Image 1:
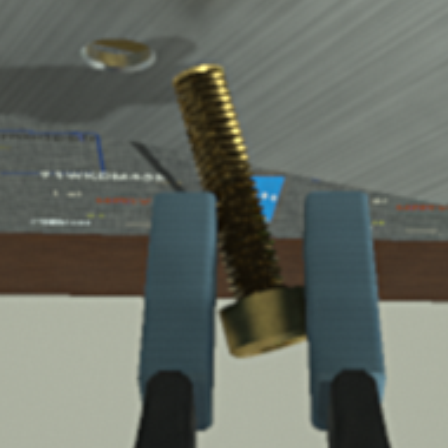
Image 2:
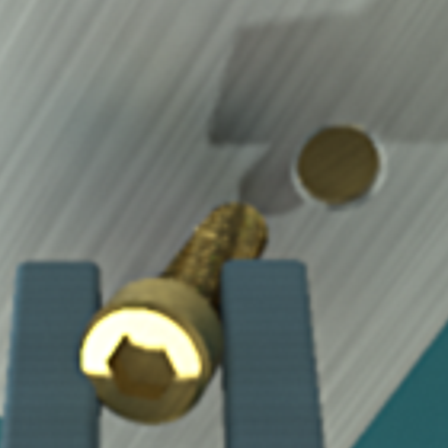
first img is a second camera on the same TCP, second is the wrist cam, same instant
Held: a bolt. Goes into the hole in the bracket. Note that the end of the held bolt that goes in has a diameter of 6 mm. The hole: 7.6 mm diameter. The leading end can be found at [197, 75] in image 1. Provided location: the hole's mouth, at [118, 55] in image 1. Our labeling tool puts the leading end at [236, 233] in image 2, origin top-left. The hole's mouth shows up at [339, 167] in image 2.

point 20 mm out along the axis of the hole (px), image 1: [111, 222]
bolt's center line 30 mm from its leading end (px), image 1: [273, 343]
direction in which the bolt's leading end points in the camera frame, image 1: [-0.27, -0.93, 0.25]
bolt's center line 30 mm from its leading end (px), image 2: [142, 364]
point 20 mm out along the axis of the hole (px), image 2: [370, 258]
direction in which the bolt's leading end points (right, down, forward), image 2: [0.28, -0.31, 0.91]
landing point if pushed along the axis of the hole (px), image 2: [233, 213]
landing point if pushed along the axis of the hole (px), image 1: [198, 37]
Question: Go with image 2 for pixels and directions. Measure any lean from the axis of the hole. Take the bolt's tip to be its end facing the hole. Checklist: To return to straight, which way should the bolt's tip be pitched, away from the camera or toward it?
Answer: The tip should be pitched 8.6° toward the camera.
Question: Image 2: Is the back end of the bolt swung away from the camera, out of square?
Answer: No
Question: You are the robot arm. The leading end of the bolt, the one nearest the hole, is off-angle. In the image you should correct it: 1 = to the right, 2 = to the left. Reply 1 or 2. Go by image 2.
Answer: 2
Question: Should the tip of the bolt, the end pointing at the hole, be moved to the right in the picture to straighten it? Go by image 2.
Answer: No
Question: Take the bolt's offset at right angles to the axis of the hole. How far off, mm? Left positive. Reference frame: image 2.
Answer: 10.1 mm
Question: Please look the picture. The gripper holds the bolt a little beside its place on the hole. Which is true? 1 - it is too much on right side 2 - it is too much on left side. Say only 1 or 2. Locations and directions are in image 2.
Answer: 2
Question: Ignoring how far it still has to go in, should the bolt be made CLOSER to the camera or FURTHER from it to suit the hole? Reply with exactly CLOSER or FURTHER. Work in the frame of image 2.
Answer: CLOSER
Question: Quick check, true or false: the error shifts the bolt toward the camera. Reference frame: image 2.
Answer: False
